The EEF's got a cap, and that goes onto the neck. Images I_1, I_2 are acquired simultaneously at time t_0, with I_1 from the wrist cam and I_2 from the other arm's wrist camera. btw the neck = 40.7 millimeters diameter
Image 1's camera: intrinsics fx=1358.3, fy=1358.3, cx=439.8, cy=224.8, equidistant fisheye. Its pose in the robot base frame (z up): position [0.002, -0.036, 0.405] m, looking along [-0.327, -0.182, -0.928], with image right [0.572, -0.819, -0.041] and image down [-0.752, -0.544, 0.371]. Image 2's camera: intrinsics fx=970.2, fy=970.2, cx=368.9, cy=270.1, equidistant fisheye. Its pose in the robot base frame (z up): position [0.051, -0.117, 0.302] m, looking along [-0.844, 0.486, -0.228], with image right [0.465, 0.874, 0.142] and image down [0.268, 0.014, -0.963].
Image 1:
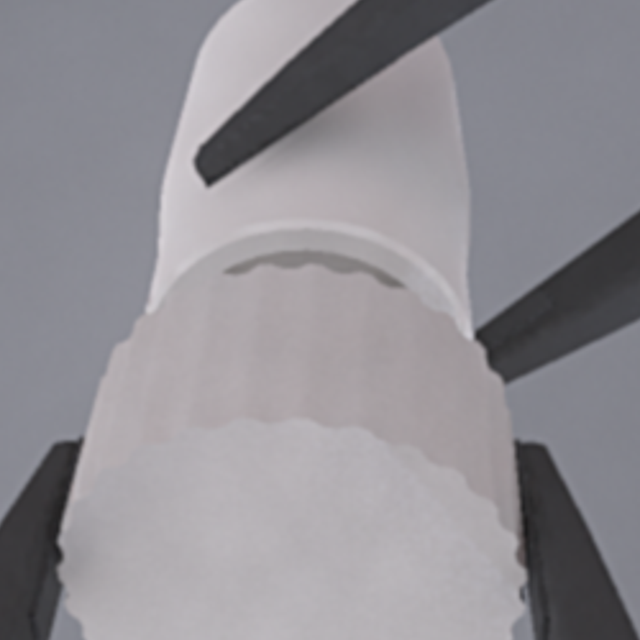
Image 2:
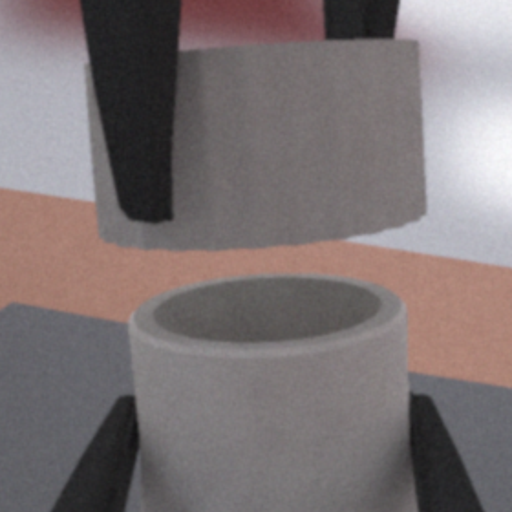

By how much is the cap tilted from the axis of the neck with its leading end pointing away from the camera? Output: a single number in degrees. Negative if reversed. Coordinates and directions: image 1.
-3
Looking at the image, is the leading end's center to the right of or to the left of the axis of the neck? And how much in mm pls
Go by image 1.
0 mm
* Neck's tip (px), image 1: (306,369)
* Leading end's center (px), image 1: (302,435)
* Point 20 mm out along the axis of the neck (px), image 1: (300,477)
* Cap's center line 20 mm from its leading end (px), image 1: (292,565)
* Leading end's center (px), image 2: (262,219)
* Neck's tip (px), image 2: (267,306)
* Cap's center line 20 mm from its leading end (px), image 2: (253,79)
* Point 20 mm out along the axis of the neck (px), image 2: (260,169)
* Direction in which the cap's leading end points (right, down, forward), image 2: [0.05, 0.98, 0.20]
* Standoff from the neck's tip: 13 mm
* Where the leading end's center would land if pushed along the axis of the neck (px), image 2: (267,306)
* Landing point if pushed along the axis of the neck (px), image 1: (306,369)
